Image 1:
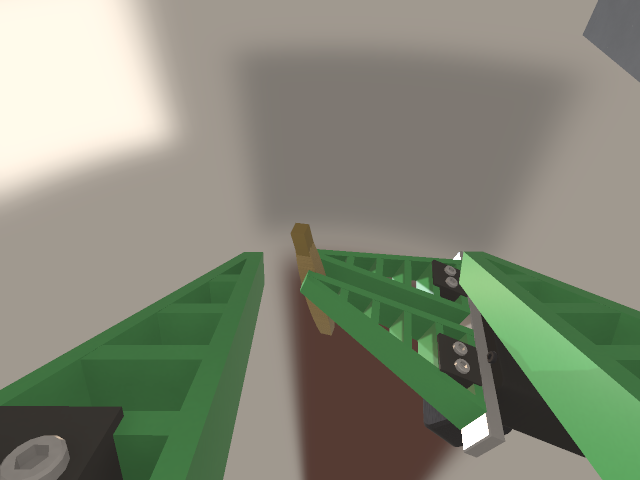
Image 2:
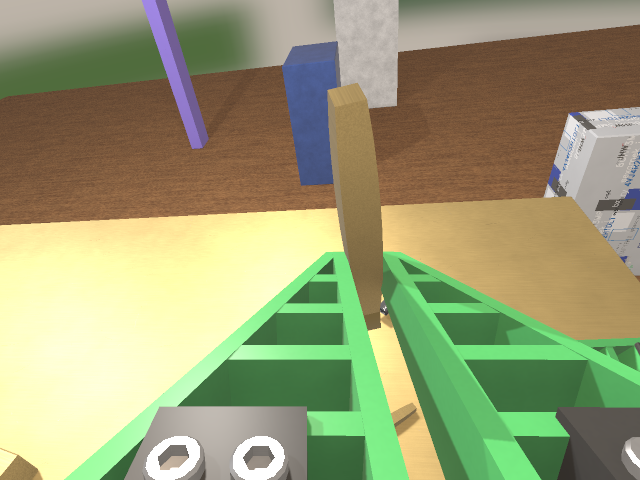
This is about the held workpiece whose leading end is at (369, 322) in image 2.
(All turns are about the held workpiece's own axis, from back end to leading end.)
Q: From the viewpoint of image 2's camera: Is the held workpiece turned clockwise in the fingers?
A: No
